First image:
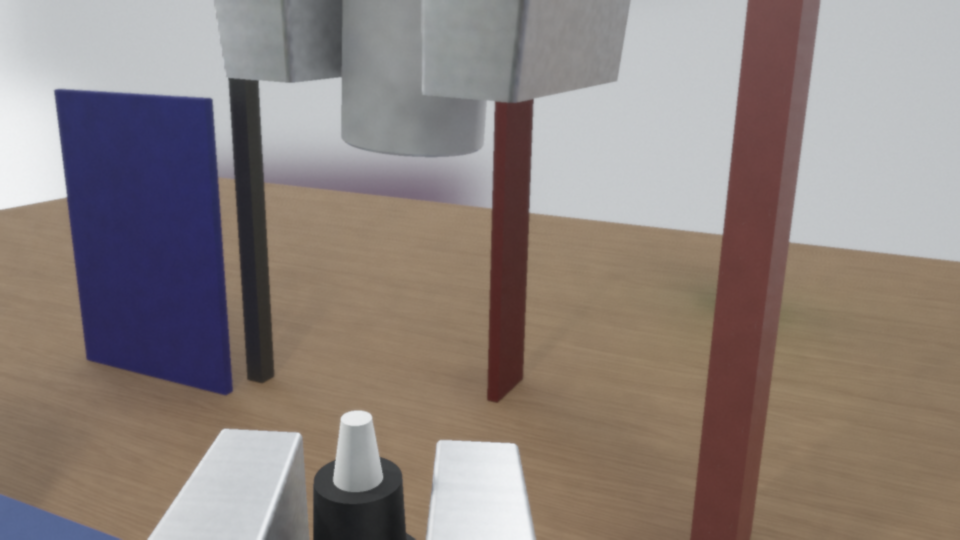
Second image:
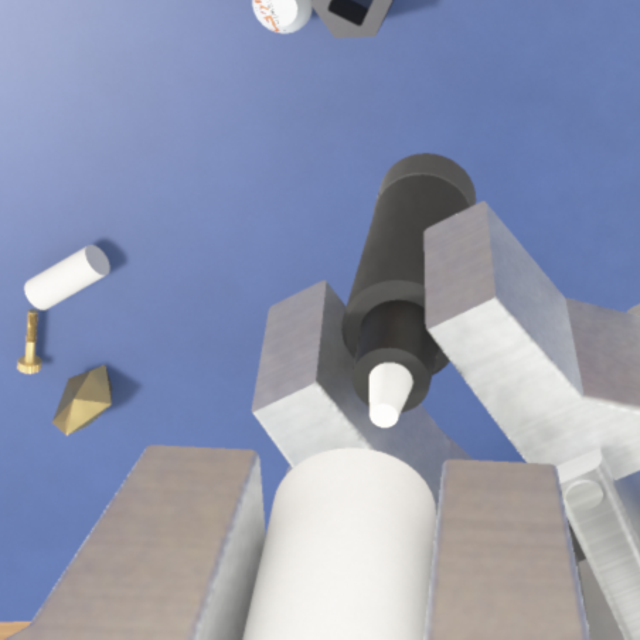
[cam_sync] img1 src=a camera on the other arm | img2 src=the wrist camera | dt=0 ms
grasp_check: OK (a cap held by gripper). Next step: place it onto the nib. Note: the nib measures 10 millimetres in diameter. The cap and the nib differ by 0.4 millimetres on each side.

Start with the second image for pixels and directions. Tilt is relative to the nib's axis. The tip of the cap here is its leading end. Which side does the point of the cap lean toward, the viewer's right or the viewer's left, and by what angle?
The viewer's left, 3°
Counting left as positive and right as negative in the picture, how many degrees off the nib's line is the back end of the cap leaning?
-3°
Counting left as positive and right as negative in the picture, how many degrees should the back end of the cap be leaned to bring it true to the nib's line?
3°
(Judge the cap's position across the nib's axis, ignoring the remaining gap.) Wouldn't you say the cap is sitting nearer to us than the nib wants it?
Yes
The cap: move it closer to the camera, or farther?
Farther
